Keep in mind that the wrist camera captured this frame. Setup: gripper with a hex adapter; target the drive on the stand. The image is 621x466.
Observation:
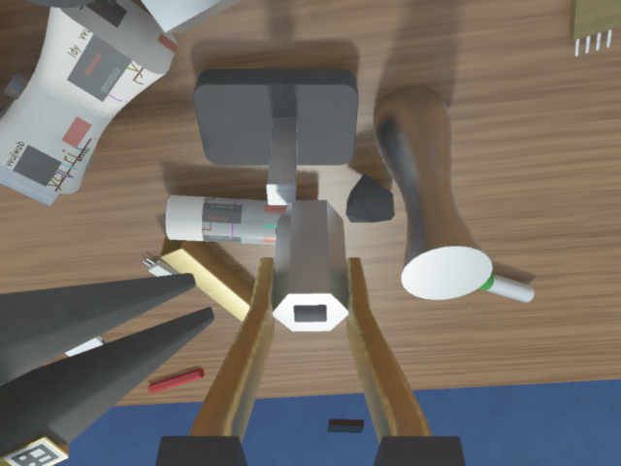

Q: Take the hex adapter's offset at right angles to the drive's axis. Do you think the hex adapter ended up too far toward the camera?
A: No
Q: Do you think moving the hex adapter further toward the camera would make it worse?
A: No
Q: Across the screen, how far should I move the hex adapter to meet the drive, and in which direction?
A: 10.0 mm to the left
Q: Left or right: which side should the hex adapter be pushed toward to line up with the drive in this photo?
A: left
